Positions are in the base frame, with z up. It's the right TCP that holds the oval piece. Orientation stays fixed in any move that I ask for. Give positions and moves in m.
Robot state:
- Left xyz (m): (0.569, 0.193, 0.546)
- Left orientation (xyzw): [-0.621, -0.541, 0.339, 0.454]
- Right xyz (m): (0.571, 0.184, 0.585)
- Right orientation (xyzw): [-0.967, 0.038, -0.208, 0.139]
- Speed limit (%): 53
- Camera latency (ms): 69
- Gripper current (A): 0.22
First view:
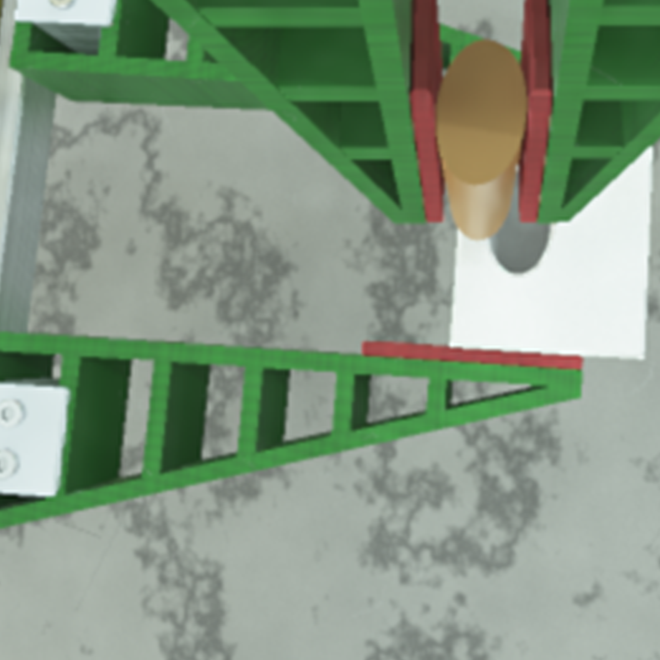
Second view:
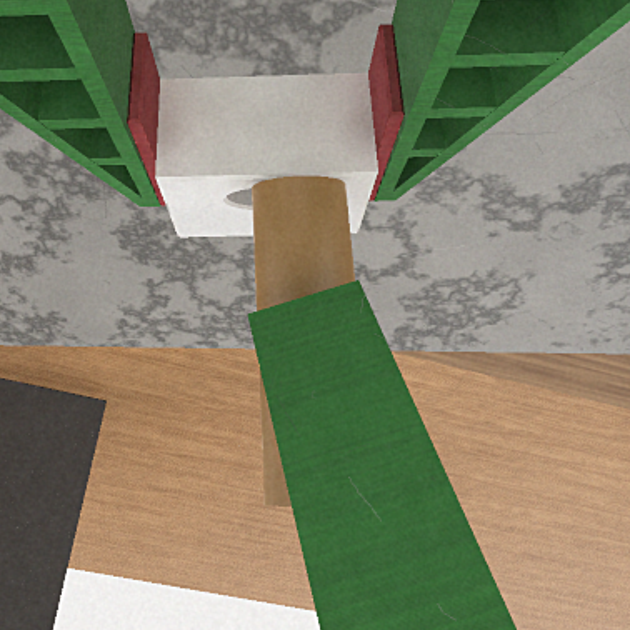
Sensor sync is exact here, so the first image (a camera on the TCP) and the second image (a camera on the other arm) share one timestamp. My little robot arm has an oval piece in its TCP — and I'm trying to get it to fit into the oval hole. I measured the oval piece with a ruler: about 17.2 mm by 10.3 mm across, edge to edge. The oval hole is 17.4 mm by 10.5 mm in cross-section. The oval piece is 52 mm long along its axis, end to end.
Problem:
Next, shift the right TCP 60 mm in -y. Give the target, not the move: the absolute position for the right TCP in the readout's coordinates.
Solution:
(0.571, 0.124, 0.585)
